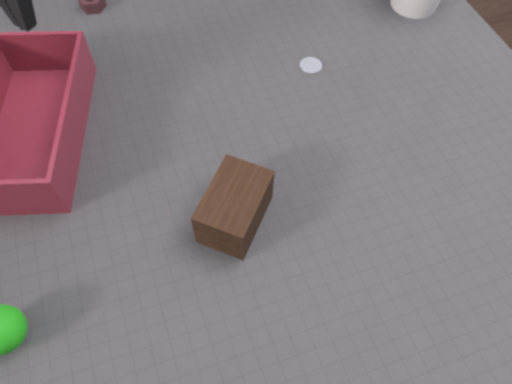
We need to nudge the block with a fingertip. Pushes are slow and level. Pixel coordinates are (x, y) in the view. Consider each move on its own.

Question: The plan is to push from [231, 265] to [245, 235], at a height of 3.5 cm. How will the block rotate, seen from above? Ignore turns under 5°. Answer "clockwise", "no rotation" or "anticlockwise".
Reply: anticlockwise

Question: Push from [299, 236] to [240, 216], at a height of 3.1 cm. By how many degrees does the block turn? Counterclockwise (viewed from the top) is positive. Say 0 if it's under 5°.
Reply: -19

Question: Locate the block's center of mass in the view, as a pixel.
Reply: [234, 207]
